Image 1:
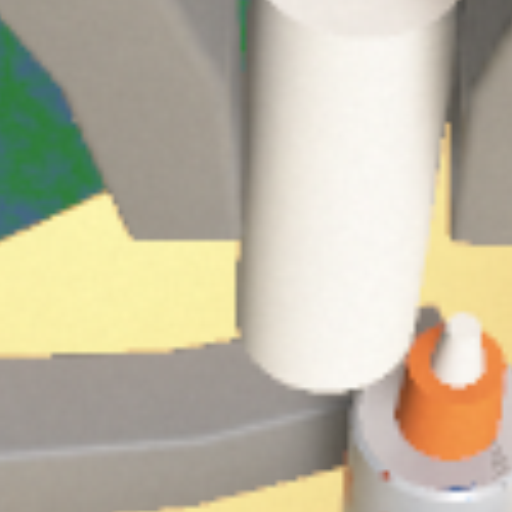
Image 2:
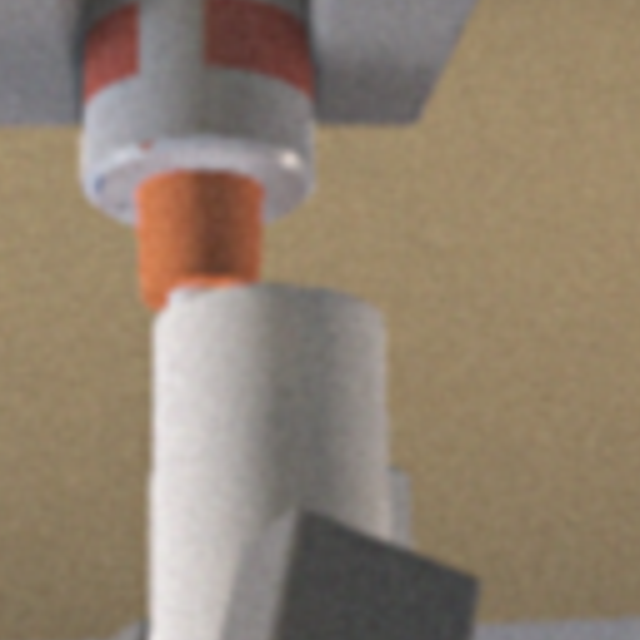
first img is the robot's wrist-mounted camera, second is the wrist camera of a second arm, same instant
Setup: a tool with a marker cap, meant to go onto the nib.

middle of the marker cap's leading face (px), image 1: [324, 317]
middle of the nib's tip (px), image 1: [463, 326]
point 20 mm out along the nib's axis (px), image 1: [492, 164]
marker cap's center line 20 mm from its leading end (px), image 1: [340, 158]
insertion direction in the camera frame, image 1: [-0.06, 0.60, 0.80]
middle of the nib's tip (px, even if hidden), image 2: [202, 369]
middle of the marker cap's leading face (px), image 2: [269, 321]
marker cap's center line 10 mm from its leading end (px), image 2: [270, 478]
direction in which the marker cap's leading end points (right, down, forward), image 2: [0.01, -0.92, 0.40]
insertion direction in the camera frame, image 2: [-0.01, -0.92, 0.40]
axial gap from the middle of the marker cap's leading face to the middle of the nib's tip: 0 mm
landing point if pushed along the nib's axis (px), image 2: [269, 317]
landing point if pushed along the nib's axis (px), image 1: [324, 320]
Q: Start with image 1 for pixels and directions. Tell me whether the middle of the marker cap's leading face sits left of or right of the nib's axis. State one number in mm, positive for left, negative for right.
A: 11
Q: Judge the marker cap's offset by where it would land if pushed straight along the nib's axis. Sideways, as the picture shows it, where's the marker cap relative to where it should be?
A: Too far left
